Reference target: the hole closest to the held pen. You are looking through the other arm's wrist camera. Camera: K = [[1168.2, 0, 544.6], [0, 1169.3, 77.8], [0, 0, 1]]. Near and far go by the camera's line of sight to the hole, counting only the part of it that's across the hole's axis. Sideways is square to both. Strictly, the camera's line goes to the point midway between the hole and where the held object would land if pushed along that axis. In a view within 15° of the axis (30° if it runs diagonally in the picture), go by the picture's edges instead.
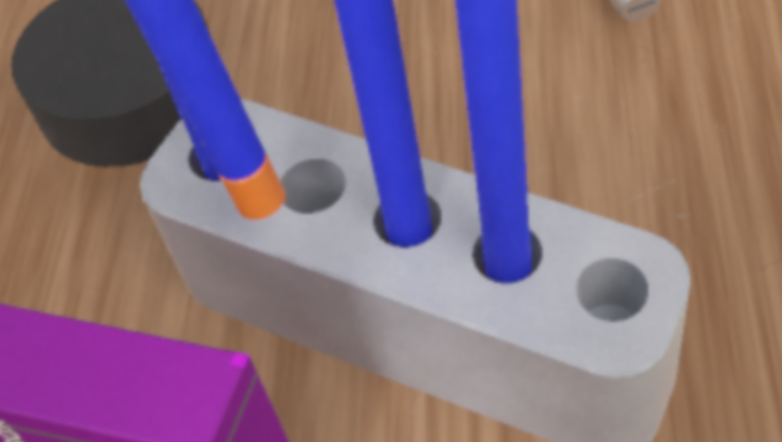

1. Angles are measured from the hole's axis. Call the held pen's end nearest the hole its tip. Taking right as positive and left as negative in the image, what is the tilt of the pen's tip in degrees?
5°
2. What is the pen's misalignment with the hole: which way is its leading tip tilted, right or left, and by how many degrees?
Right, 5 degrees
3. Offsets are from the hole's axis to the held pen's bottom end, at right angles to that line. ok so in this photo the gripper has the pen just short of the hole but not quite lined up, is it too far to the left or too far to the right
too far to the left
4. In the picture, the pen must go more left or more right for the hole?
More right
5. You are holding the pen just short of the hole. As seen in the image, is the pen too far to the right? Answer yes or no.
No
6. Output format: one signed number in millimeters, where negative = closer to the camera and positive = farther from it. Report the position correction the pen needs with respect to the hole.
12.0
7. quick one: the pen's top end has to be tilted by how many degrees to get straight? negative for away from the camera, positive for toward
+6°
